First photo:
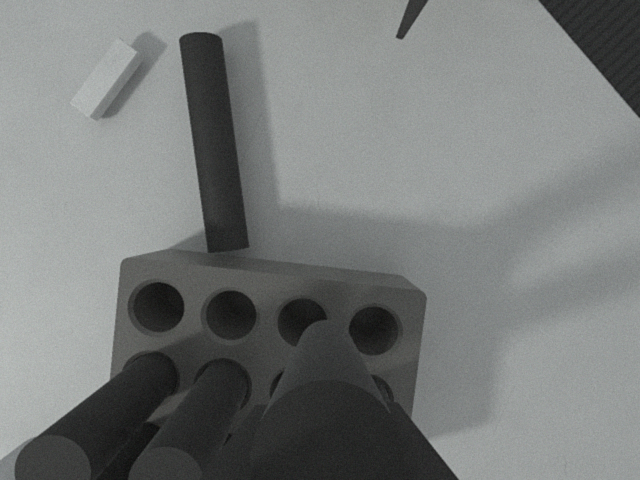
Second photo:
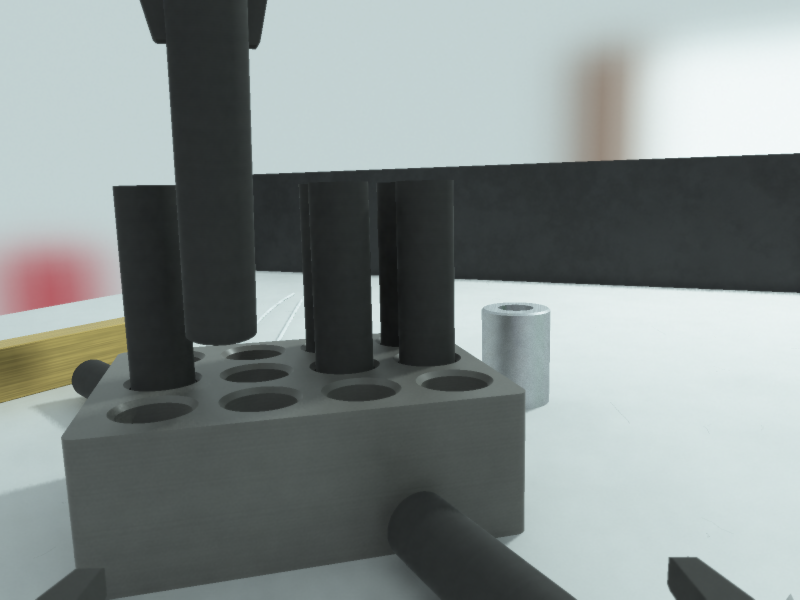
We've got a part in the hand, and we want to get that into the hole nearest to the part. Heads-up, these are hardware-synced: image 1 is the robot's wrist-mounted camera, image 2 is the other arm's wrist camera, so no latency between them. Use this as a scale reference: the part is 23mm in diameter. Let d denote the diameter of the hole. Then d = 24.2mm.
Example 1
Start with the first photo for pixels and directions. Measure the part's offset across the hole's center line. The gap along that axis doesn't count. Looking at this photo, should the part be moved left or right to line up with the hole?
It should be moved left.
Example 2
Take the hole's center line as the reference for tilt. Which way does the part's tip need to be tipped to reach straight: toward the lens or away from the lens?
Toward the lens, by 10°.
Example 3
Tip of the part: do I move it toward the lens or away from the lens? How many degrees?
Toward the lens, 10°
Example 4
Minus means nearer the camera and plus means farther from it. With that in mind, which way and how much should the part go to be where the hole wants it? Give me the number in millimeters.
-2.9 mm
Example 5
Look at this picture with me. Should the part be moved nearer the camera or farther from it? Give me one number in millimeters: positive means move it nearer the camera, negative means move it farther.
+2.9 mm
